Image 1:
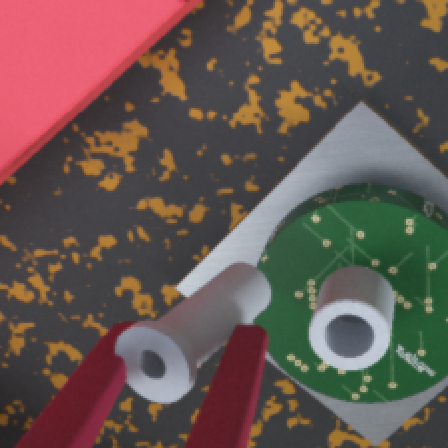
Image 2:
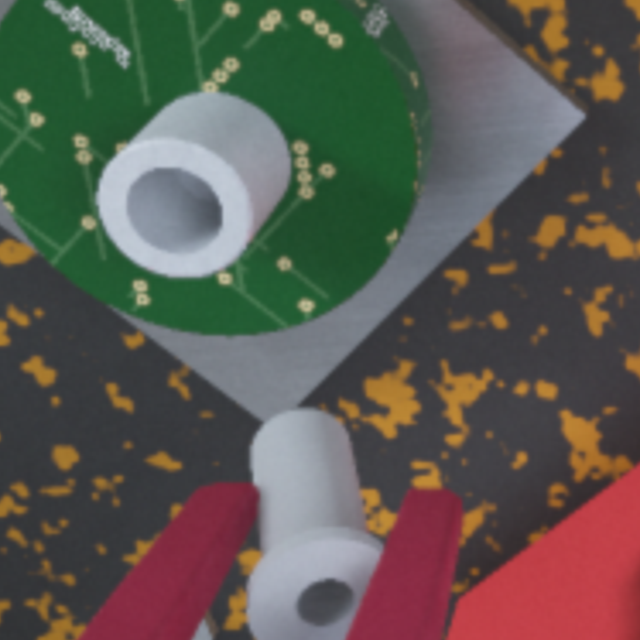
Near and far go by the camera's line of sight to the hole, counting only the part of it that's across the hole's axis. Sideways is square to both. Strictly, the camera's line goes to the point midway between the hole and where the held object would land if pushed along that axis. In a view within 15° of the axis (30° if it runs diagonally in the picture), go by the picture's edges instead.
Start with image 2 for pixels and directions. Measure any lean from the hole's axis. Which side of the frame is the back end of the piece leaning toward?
Right
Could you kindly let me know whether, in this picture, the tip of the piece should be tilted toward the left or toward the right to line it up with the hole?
The tip should be tilted toward the right.
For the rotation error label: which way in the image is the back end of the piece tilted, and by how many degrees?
Right, 16°
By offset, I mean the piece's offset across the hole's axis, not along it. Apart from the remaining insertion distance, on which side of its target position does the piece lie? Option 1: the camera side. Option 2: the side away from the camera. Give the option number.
2
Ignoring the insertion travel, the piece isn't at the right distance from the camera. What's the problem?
It's too far from the camera.
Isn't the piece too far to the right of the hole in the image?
Yes
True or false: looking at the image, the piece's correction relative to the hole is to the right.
False
